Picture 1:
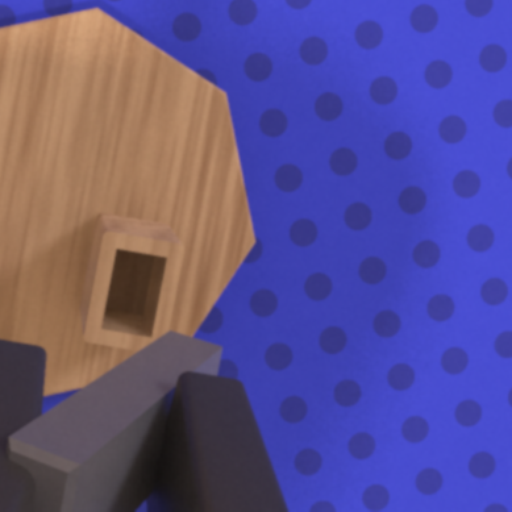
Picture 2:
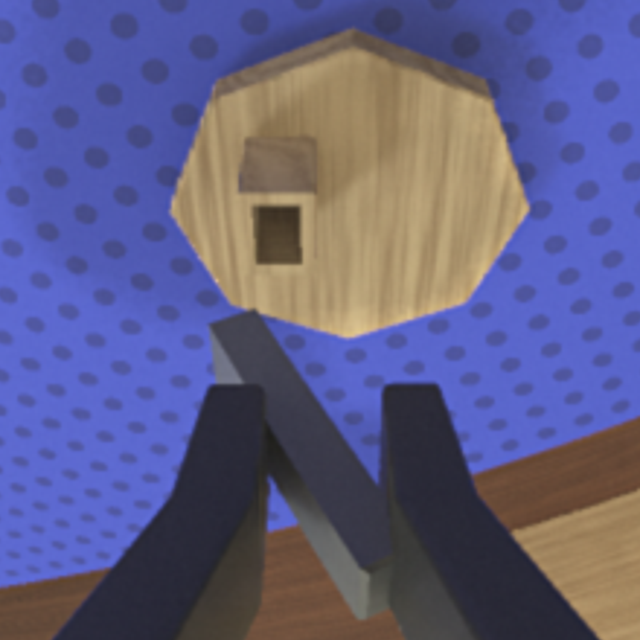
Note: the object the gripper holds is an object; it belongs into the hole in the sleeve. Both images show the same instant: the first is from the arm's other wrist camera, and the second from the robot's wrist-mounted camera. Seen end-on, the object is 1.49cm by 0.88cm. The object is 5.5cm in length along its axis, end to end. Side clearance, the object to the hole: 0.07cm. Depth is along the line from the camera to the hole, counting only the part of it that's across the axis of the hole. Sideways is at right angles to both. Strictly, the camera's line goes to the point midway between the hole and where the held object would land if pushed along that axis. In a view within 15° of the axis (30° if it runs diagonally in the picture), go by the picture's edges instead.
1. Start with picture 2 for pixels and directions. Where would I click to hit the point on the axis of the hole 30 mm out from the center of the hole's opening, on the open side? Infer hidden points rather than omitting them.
(271, 337)
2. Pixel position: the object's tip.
(233, 343)
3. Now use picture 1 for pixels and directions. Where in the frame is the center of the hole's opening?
(134, 293)
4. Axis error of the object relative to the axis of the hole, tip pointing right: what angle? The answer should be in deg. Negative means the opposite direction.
24
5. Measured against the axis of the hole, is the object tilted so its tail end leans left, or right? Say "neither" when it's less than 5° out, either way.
left
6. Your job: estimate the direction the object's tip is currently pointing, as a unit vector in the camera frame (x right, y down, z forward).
[0.40, -0.02, 0.91]
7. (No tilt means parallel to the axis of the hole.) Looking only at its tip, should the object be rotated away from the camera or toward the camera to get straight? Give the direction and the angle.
Toward the camera, 13°
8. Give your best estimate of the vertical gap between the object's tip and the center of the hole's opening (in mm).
35.5
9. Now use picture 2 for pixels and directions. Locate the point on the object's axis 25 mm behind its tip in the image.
(294, 440)
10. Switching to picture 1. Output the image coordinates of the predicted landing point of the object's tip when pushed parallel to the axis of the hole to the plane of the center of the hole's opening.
(162, 319)
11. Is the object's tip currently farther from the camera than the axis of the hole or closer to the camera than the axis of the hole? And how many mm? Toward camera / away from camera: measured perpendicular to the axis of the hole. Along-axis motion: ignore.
6.9 mm farther
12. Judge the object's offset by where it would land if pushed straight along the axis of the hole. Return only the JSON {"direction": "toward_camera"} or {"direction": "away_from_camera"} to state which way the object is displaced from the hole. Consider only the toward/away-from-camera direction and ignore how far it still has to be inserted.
{"direction": "away_from_camera"}
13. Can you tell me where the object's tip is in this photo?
(189, 381)
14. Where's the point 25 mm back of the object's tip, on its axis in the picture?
(131, 430)
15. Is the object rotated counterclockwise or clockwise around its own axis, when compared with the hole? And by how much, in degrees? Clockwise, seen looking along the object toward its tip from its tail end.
0°
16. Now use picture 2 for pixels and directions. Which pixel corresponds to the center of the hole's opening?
(277, 235)
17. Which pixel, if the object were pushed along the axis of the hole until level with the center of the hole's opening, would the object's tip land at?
(246, 220)
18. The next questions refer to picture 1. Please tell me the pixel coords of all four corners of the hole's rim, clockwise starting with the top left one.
(116, 248), (167, 257), (151, 337), (100, 329)
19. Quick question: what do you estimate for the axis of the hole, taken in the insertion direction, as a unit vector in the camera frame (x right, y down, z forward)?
[-0.05, -0.07, 1.00]
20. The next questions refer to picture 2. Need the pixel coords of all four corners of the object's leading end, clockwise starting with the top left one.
(211, 322), (248, 310), (253, 362), (218, 375)
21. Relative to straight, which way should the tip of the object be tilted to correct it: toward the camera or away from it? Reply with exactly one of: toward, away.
toward
